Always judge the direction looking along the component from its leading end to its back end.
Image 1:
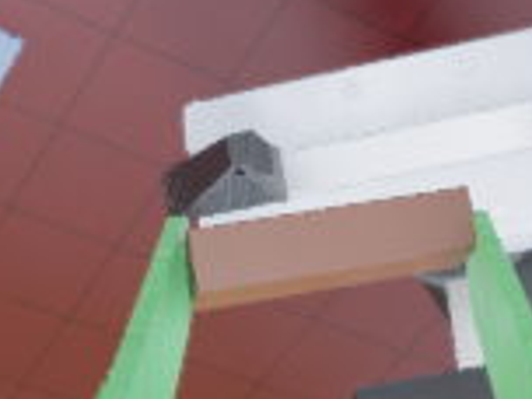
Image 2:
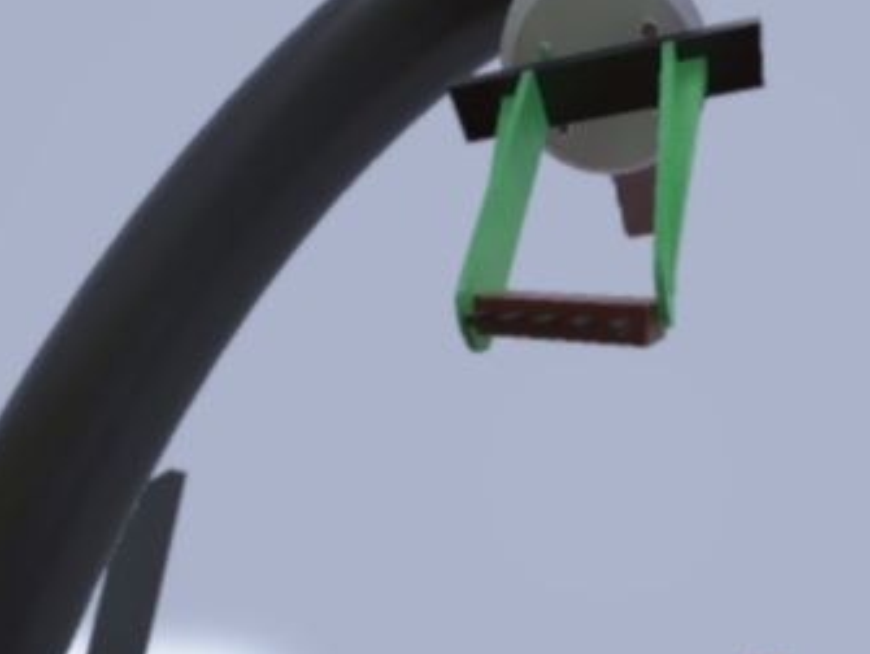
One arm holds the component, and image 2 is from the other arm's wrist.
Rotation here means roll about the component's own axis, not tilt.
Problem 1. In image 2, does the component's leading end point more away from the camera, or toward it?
toward

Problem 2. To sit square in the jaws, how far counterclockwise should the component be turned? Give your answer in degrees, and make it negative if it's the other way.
+10

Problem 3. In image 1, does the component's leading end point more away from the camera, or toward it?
away

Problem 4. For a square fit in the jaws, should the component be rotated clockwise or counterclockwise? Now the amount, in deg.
counterclockwise, 10°
